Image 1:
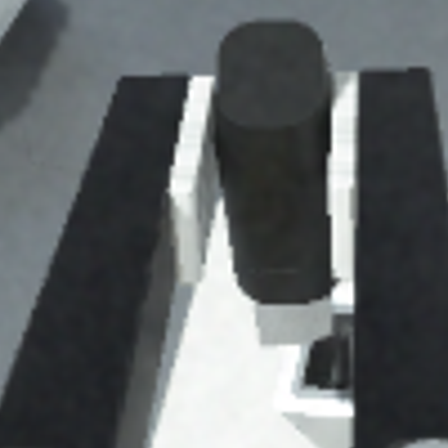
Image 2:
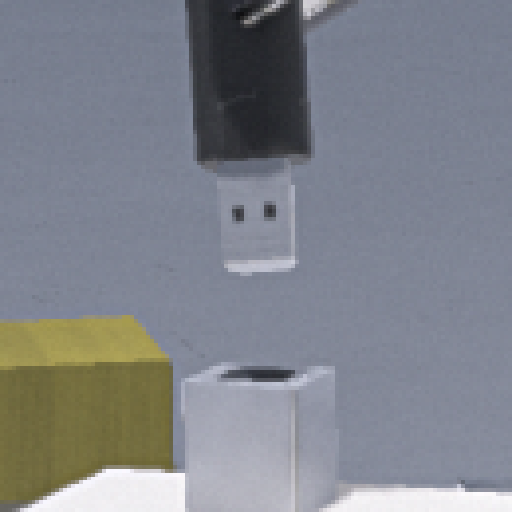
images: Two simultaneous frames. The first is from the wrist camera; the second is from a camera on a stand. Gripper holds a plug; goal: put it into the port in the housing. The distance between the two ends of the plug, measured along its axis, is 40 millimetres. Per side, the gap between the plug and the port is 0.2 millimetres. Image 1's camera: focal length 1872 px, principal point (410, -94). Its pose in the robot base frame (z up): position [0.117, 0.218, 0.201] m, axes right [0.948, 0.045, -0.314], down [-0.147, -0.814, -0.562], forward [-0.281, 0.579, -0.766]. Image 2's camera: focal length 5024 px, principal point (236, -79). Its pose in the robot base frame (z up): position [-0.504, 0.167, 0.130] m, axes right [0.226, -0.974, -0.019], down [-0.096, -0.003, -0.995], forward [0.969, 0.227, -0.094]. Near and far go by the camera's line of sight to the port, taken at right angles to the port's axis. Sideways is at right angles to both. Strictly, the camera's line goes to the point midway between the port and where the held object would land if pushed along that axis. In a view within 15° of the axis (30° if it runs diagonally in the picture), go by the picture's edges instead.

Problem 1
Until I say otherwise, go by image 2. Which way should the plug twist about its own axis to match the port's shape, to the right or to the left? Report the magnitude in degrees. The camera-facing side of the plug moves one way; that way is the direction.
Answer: left, 14°

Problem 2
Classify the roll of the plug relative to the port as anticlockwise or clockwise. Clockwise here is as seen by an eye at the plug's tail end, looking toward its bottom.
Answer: anticlockwise

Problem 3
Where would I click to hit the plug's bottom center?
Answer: (262, 267)

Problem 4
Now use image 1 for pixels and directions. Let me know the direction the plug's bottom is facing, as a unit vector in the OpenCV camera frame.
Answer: [0.01, 0.67, 0.74]

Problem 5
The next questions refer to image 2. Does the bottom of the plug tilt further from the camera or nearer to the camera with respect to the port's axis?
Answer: nearer

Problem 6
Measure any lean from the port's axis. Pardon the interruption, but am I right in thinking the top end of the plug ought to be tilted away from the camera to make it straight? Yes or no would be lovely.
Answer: No

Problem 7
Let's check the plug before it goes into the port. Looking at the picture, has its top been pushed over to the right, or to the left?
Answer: Left

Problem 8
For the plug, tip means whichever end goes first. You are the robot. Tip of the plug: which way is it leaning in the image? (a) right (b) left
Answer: a

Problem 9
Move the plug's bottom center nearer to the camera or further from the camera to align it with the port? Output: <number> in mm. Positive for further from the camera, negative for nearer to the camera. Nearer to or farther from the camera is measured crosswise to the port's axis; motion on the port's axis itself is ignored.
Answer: +0.5

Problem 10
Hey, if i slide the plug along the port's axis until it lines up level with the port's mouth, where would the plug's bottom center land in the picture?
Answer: (264, 375)

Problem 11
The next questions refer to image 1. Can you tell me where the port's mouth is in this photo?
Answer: (343, 351)

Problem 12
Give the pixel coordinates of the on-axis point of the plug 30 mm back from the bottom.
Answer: (277, 138)

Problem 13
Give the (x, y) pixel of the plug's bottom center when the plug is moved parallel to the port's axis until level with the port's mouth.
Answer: (339, 358)

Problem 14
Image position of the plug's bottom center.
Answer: (296, 311)

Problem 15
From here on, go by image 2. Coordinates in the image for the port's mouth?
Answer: (259, 375)

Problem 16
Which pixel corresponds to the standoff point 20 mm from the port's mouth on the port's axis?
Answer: (256, 201)
